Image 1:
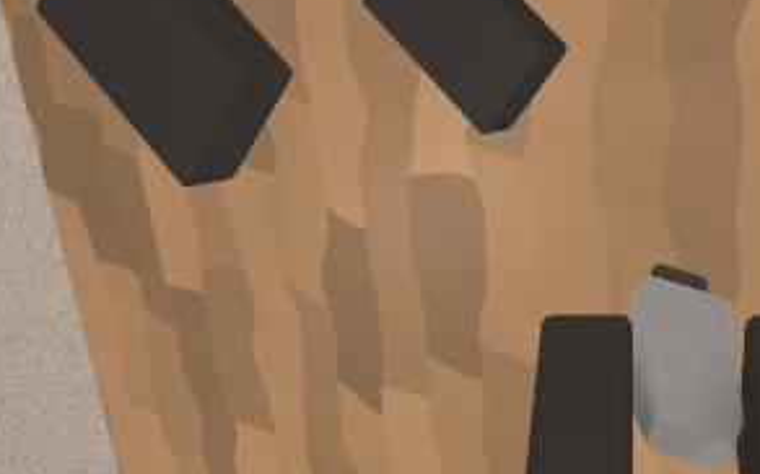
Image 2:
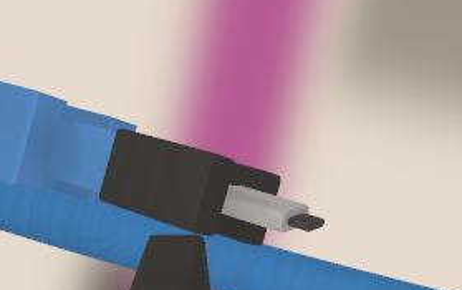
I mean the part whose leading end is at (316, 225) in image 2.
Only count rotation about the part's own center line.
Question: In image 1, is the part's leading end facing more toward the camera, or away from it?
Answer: Away
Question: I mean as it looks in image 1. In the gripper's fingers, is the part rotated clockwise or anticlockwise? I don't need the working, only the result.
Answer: Clockwise
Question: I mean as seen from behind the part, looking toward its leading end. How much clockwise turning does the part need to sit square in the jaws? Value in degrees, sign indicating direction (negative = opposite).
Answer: -20
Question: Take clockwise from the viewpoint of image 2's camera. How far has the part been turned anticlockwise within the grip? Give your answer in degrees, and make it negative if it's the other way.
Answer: +20
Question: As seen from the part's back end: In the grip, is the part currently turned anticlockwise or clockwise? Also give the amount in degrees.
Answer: Clockwise, 20°
